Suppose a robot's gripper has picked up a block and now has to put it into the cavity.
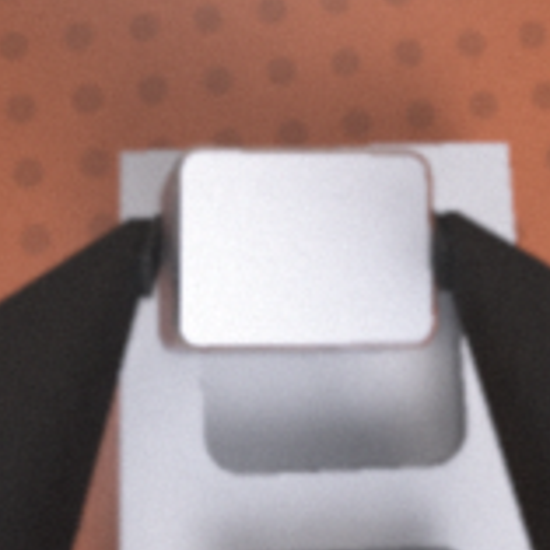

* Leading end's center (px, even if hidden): (274, 264)
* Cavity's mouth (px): (333, 361)
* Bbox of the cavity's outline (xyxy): [200, 253, 470, 476]
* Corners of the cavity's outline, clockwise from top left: (200, 261), (456, 253), (470, 465), (203, 476)
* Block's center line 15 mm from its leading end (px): (294, 253)
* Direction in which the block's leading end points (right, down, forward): [-0.18, 0.23, 0.96]
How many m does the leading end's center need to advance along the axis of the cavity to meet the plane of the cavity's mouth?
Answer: Unclear when looking along the axis: roughly 0.000 to 0.017 m. A look from the side would help.
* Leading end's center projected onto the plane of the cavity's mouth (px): (272, 270)
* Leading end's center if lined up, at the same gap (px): (338, 359)
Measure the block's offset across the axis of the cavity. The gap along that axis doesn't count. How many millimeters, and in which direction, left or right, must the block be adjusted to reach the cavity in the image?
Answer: 8 mm, right
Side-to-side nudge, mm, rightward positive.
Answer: 8 mm
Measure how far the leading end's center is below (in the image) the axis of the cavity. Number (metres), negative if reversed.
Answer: -0.012
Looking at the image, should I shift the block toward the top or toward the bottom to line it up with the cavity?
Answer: Shift it toward the bottom of the image.
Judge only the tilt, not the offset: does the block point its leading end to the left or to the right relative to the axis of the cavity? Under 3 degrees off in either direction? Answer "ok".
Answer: Left
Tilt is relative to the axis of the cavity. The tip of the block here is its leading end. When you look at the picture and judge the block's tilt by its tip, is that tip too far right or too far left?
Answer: The tip is too far left.
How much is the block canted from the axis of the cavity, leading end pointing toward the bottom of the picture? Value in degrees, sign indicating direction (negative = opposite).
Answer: -1.7
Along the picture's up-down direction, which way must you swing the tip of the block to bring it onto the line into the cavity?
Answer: Downward
